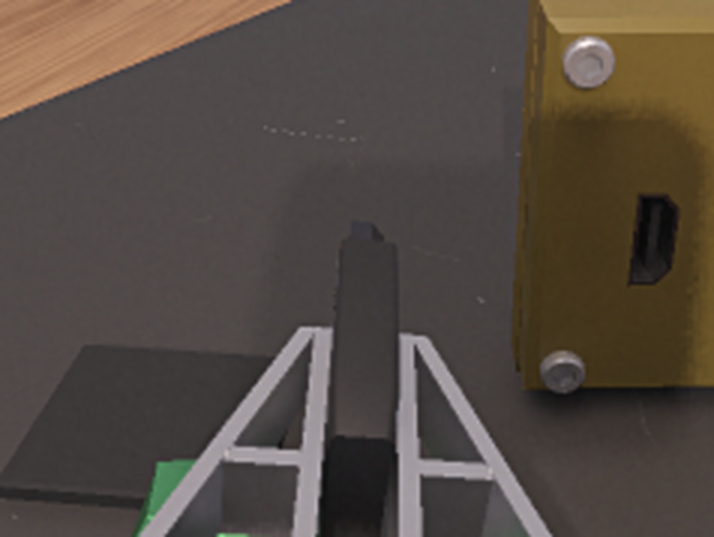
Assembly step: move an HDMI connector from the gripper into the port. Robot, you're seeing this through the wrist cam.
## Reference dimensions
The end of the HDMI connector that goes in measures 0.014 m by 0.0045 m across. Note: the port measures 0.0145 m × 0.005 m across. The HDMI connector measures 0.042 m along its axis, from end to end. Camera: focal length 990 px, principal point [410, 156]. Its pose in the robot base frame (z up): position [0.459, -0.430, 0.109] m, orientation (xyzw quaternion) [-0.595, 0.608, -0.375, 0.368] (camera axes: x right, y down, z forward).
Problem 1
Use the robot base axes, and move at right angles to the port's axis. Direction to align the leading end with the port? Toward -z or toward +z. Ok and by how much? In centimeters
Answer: 0.3 cm -z

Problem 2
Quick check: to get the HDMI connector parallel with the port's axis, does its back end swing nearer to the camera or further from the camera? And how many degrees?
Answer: 0 degrees

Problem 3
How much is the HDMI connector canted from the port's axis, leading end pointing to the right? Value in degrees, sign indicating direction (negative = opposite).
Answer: 0

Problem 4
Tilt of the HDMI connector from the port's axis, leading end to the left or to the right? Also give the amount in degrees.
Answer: 0 degrees

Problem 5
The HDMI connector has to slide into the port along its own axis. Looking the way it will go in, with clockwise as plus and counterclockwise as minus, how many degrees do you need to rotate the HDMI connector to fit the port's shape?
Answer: -7°

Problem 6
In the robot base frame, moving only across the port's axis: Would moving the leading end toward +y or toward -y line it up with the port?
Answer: -y

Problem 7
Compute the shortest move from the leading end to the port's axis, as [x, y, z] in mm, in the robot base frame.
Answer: [0.0, -42.7, -3.4]

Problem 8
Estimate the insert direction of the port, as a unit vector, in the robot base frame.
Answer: [1.00, 0.00, 0.00]

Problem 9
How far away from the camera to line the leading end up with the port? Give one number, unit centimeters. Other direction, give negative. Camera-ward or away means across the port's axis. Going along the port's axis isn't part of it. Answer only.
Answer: 1.3

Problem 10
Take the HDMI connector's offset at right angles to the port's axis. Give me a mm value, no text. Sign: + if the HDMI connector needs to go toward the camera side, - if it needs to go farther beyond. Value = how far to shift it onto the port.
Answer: -13

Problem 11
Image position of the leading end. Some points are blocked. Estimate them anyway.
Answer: [363, 265]

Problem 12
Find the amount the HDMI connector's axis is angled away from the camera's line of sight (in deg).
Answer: 33

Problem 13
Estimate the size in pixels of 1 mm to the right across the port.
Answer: 6.8

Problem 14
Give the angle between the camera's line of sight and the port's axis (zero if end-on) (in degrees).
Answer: 35

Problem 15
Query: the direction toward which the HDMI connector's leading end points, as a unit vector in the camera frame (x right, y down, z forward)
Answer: [-0.02, -0.45, 0.89]

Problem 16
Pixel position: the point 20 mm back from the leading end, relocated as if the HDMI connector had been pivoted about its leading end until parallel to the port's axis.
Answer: [360, 358]

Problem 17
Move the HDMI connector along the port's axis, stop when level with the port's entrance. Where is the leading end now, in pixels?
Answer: [365, 224]

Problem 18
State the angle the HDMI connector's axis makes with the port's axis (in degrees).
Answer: 0
